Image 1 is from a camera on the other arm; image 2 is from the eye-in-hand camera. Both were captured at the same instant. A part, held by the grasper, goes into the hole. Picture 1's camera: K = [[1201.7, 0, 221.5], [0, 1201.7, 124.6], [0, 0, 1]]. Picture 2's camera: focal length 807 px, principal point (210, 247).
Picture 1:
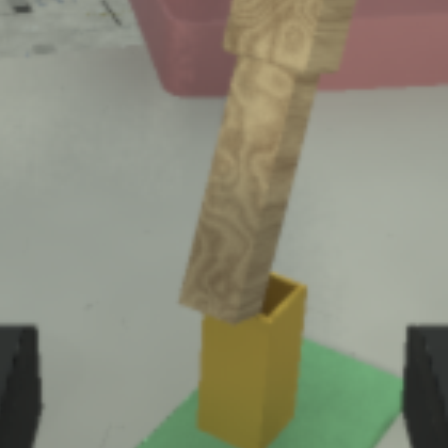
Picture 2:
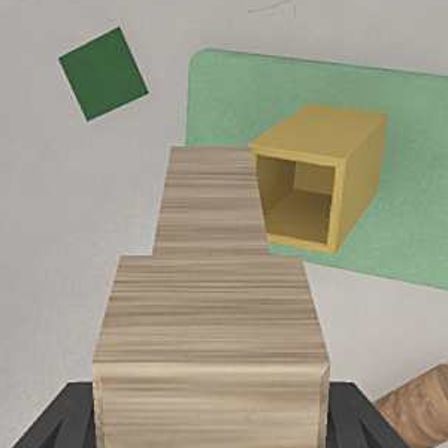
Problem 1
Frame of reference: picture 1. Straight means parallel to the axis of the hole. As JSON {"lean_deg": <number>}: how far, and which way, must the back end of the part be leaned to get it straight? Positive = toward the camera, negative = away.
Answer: {"lean_deg": 19}
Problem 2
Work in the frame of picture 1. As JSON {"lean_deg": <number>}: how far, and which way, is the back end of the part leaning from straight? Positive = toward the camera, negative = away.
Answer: {"lean_deg": -19}
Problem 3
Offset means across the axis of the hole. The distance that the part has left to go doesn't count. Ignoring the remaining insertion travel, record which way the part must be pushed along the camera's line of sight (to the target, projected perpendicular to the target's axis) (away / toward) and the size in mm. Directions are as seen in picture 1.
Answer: Away, 14.1 mm
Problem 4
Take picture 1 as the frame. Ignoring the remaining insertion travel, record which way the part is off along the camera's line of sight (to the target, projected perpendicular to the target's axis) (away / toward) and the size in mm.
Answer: Toward, 14.1 mm
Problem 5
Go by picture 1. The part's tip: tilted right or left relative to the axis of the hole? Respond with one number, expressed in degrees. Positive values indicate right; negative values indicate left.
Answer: -10
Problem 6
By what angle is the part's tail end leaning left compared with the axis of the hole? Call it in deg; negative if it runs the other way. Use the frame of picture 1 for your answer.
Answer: -10
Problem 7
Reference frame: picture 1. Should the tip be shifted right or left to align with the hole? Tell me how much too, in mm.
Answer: 9.5 mm right
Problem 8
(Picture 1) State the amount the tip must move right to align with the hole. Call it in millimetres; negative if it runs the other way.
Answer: 9.5
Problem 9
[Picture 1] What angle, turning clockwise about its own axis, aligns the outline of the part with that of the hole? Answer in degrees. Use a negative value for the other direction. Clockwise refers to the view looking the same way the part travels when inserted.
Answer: 3
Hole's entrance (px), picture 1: (256, 289)
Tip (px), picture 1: (219, 308)
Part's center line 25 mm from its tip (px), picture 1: (241, 218)
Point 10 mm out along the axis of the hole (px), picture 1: (258, 259)
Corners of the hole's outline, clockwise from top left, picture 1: (213, 293), (245, 265), (298, 285), (267, 316)
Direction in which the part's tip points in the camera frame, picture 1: [-0.23, 0.96, 0.15]
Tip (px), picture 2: (210, 184)
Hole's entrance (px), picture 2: (291, 200)
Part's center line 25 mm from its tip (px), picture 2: (210, 225)
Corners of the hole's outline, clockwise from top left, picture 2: (256, 155), (335, 167), (326, 245), (250, 230)
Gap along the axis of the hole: 3.3 mm
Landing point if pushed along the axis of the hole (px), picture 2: (216, 180)
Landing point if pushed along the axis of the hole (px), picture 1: (218, 318)
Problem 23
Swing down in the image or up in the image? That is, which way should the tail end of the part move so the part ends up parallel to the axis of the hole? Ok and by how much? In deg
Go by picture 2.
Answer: 1° up
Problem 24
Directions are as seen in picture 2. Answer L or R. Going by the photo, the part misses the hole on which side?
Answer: L
